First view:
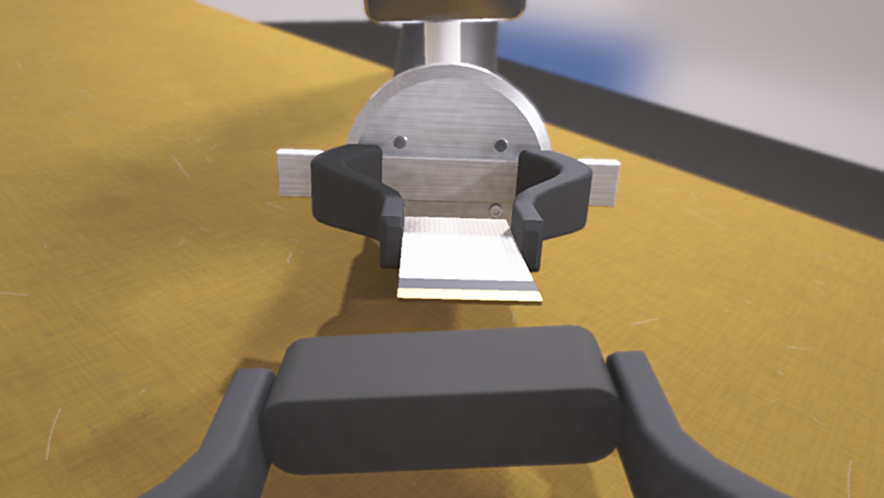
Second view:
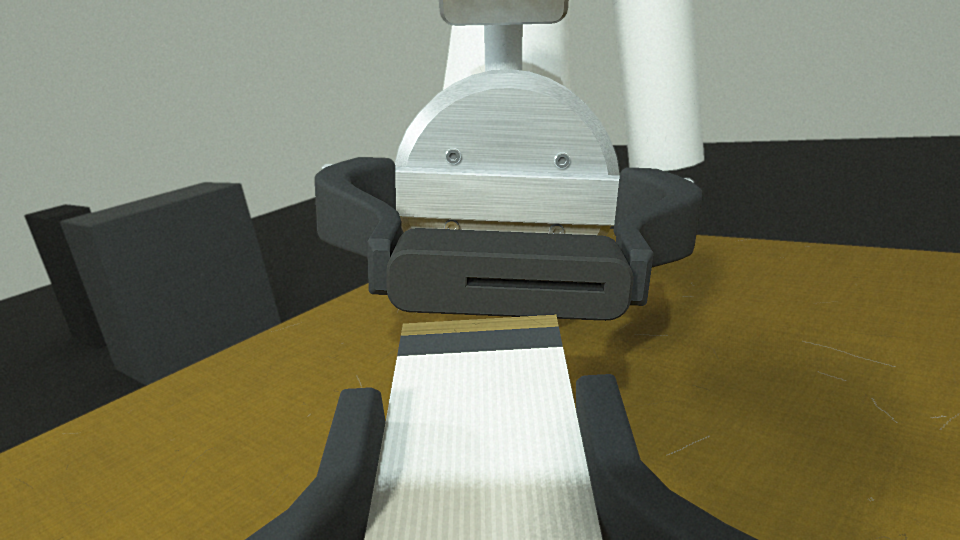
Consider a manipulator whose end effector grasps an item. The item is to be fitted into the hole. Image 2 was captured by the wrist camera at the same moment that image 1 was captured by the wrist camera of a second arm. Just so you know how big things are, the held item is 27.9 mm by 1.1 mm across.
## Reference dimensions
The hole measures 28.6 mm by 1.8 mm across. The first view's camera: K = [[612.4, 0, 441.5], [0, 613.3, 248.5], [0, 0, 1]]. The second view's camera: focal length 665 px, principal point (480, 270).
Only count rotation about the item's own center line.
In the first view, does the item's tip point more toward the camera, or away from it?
Toward
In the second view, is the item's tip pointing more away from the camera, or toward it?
Away
